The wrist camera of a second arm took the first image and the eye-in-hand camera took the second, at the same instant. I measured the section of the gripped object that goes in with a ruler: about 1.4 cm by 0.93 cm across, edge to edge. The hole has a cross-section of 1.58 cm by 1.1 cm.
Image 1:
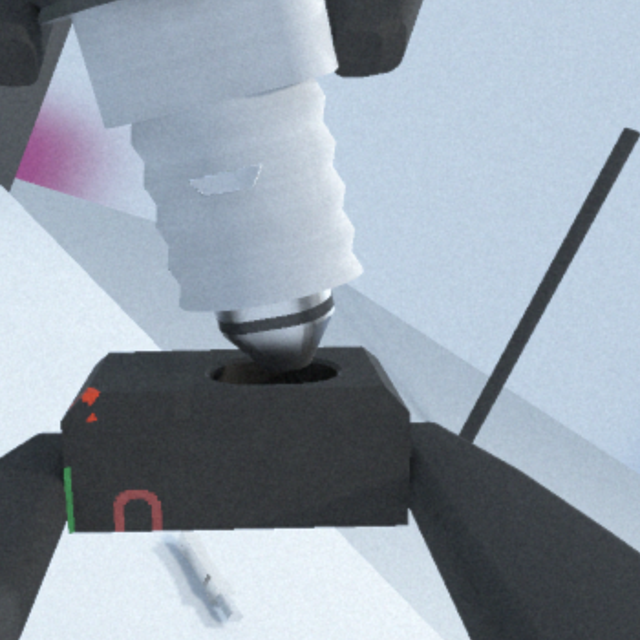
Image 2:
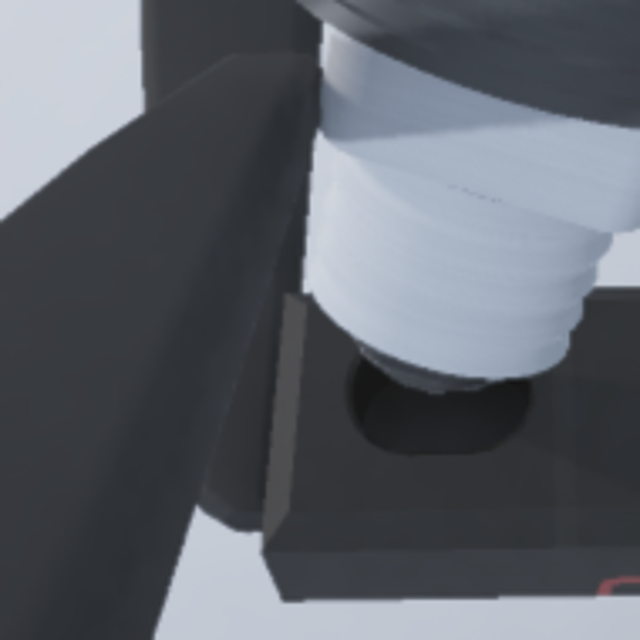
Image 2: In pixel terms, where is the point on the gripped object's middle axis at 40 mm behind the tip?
[513, 71]

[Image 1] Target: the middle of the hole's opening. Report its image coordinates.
[273, 369]

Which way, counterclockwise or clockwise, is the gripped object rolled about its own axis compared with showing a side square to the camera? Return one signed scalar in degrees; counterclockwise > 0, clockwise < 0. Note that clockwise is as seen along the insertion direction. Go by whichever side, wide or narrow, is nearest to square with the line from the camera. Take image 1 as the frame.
-14

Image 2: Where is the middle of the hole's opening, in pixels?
[441, 385]

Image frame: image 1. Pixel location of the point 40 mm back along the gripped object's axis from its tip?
[200, 25]

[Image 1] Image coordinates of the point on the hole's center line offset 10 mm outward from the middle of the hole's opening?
[272, 289]

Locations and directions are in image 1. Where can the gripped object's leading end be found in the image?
[288, 364]

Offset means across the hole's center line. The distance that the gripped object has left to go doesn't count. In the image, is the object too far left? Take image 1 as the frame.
No

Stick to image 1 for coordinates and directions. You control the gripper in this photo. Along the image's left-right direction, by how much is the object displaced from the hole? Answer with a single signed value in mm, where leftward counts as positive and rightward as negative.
-1.9 mm

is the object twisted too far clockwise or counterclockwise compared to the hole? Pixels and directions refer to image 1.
clockwise

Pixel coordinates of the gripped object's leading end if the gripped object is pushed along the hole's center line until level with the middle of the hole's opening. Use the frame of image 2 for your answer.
[420, 373]

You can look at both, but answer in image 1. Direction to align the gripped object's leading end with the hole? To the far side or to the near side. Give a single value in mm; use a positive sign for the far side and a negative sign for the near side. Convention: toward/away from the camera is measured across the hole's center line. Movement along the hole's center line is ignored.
1.0

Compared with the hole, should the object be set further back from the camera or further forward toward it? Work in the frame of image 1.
Further back

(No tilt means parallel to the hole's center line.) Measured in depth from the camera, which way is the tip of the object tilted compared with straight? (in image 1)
Away from the camera

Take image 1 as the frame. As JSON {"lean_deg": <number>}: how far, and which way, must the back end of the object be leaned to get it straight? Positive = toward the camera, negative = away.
{"lean_deg": -8}

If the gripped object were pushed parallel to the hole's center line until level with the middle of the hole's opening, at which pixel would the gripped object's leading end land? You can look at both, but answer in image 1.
[288, 372]

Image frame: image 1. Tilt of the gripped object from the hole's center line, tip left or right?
right

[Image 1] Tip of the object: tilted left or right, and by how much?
Right by 13°

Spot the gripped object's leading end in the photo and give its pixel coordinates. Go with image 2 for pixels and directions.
[420, 368]

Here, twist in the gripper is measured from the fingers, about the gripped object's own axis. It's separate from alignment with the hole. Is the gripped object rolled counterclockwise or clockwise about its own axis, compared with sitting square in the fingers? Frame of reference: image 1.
clockwise

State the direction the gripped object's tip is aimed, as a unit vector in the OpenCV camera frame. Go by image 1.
[0.25, 0.91, 0.32]
